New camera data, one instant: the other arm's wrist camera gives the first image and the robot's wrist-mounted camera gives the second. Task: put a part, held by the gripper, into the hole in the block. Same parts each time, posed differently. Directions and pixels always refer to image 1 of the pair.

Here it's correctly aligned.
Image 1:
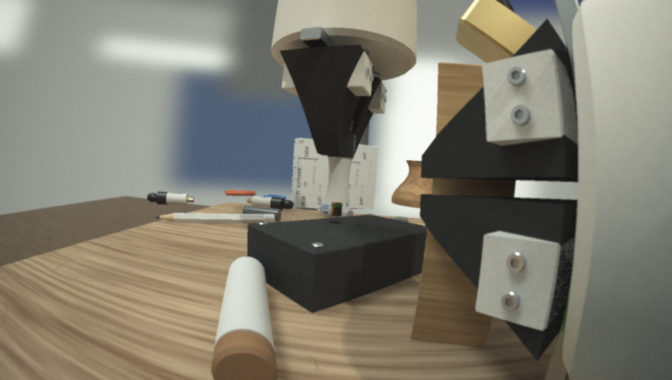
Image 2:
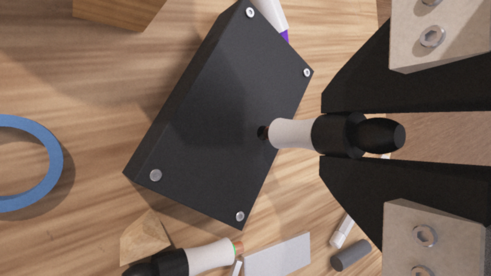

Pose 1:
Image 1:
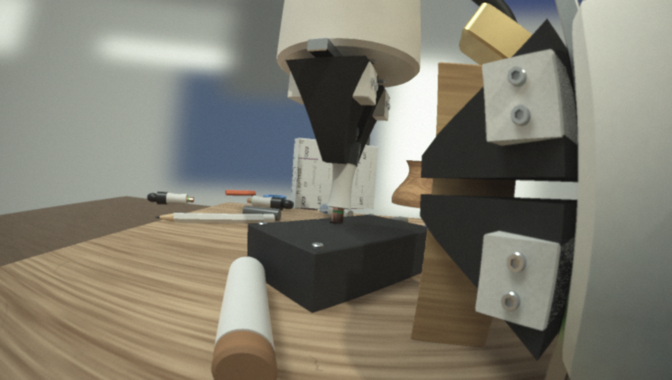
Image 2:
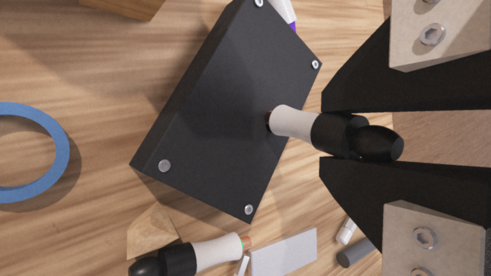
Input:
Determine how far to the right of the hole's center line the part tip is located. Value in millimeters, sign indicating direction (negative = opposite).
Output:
1
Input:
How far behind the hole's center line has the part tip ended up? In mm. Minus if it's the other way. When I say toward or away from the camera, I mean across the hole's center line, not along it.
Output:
-4
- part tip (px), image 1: [336, 222]
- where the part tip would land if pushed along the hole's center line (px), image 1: [336, 223]
